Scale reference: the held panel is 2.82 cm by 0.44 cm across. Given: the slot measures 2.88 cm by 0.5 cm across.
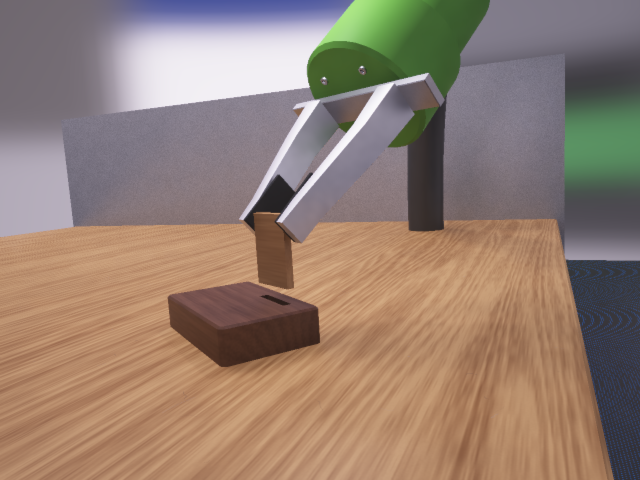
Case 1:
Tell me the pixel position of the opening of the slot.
[274, 299]

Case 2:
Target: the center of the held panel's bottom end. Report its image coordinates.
[275, 285]

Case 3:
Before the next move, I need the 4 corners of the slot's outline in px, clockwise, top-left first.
[259, 296], [267, 294], [291, 303], [283, 305]

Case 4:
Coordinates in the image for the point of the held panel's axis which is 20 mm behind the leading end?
[273, 249]

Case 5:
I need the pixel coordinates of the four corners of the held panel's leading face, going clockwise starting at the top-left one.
[258, 282], [265, 281], [294, 288], [287, 289]

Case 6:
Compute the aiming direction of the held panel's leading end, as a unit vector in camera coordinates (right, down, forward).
[0.06, 0.99, 0.13]

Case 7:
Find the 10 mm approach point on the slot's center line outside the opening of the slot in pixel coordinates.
[273, 282]

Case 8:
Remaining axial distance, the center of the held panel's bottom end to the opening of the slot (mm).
8 mm

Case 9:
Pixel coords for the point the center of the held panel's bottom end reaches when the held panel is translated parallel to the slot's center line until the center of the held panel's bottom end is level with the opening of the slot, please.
[276, 299]

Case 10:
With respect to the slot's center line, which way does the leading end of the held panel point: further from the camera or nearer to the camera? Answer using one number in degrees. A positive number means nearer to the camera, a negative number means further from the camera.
0.0

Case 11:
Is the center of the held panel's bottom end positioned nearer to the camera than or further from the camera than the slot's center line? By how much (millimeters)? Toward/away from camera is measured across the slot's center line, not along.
Hard to tell from this view: somewhere between 1 mm nearer and 9 mm further. A closer look or another angle would help.

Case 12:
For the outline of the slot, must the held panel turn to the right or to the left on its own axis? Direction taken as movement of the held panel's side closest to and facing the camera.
left

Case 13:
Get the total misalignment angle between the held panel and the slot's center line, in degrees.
0.0°
